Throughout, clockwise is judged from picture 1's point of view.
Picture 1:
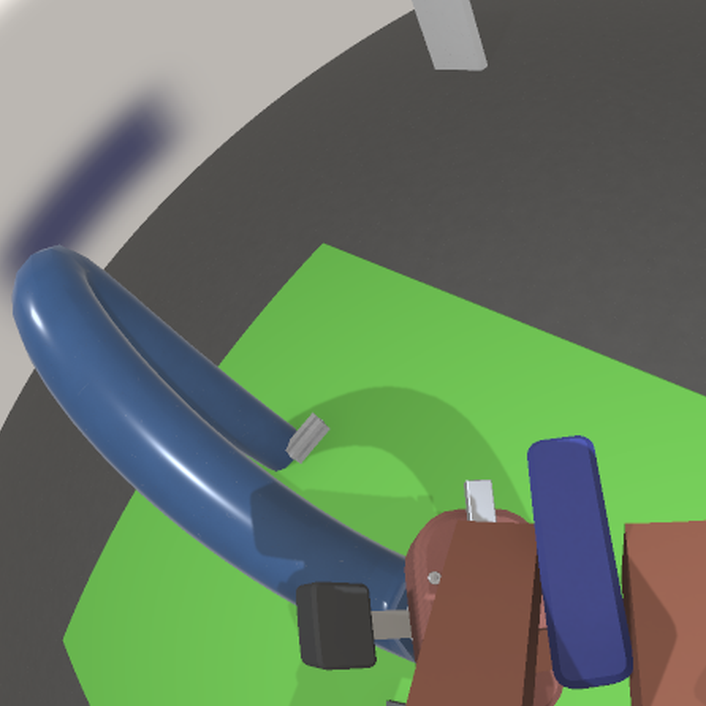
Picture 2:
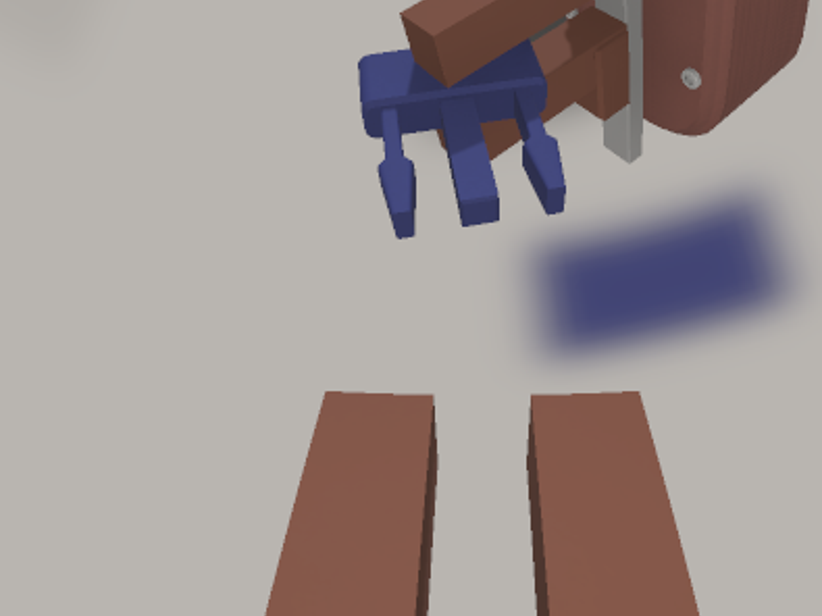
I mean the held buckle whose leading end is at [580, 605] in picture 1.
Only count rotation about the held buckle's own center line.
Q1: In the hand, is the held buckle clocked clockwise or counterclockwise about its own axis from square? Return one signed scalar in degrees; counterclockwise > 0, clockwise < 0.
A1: 8.4
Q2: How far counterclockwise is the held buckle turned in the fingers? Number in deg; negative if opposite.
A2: 8.4
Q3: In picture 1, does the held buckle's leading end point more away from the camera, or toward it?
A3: Away
